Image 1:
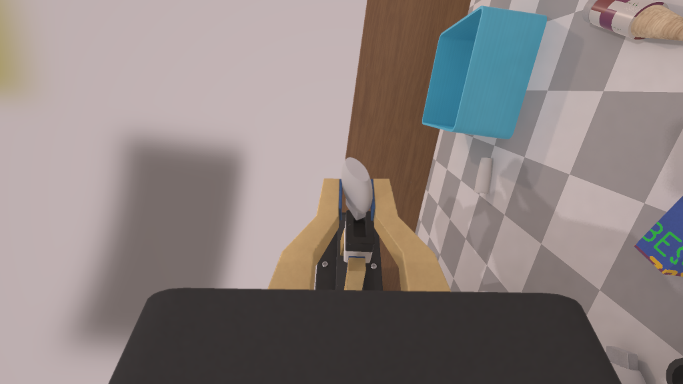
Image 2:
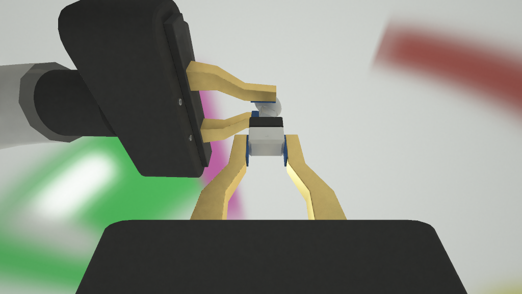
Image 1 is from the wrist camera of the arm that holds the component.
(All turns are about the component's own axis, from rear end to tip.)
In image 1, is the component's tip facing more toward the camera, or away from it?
Away
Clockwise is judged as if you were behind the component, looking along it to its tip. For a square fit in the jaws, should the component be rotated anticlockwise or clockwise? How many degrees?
Clockwise, 27°
